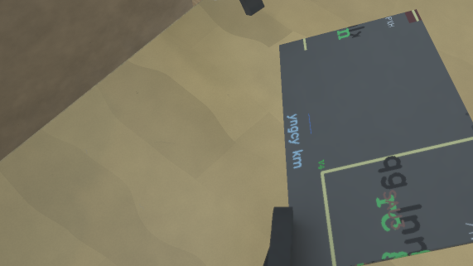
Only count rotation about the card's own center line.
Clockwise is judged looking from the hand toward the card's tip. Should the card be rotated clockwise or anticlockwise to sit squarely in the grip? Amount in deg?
clockwise, 15°

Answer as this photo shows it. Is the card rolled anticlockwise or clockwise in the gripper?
anticlockwise

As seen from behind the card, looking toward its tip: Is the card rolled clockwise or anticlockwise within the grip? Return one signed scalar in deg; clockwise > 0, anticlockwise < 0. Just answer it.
-15
